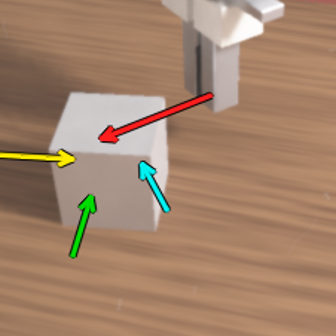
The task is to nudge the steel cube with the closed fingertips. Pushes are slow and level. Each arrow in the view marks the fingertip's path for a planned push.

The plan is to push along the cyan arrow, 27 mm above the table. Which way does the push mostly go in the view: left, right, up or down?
up

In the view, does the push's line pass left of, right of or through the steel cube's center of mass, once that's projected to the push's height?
Right of it

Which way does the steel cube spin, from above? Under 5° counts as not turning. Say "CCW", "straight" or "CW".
CCW
